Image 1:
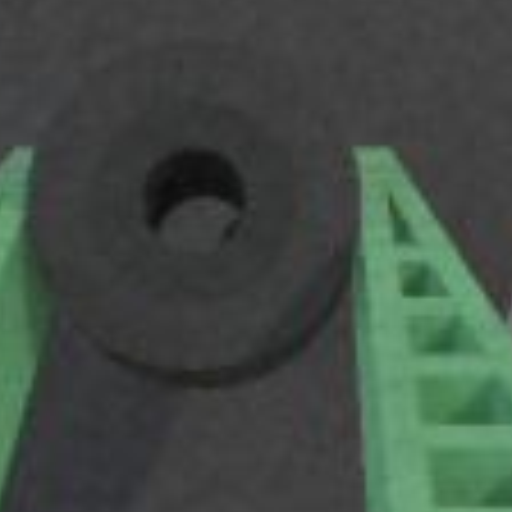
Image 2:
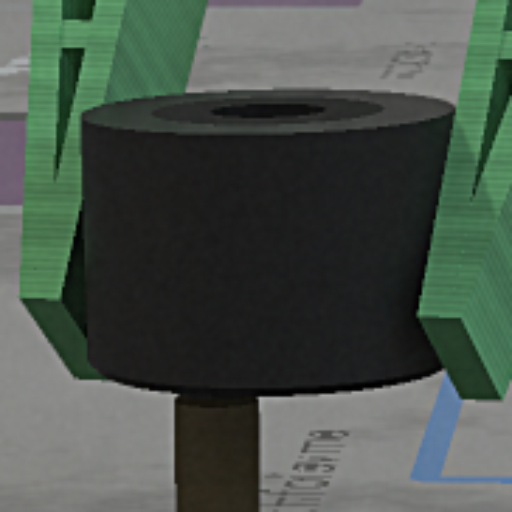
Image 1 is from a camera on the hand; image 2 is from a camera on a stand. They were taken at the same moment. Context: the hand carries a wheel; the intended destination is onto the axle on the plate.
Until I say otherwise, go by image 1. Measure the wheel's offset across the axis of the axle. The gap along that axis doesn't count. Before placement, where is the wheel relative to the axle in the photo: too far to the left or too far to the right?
It's too far to the left.

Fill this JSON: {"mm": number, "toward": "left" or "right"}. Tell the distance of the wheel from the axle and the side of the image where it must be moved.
{"mm": 5, "toward": "right"}

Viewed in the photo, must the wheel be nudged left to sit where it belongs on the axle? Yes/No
No
